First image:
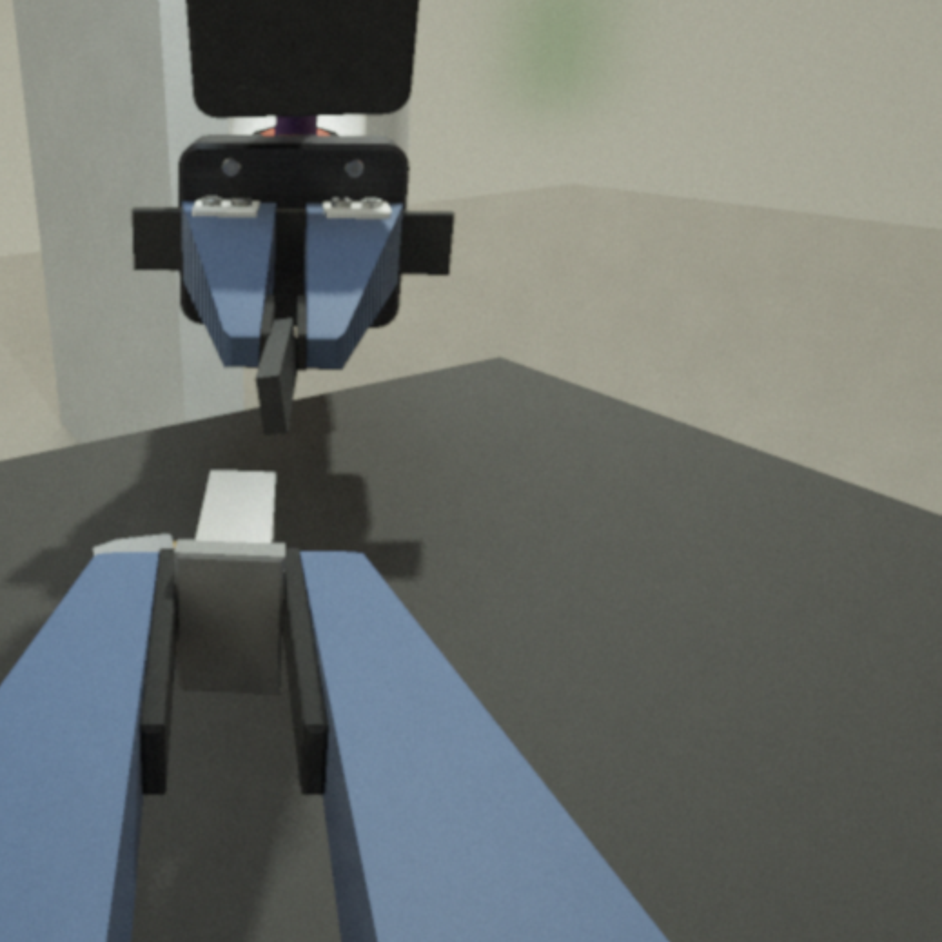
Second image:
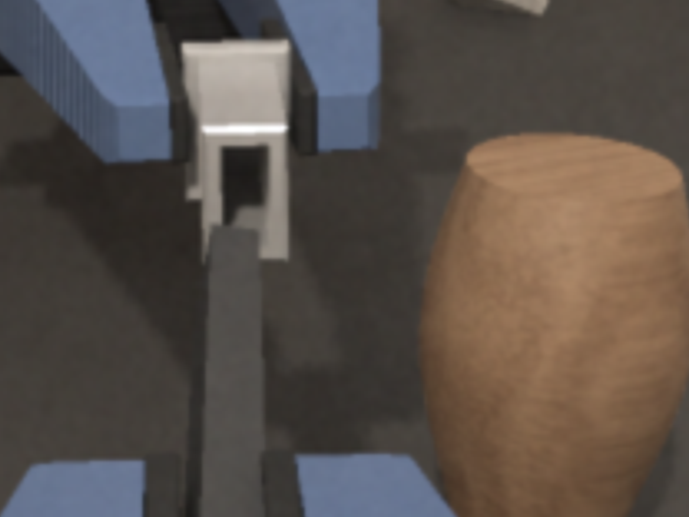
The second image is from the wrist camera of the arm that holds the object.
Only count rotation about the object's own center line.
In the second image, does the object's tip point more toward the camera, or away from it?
Away

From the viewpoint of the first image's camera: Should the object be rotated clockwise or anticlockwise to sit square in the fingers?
Clockwise

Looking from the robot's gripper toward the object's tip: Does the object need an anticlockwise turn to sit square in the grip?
Yes

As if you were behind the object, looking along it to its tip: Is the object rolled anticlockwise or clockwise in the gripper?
Clockwise

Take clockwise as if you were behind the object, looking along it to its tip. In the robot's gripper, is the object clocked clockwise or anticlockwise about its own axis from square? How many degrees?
Clockwise, 10°

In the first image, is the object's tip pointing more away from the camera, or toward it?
Toward
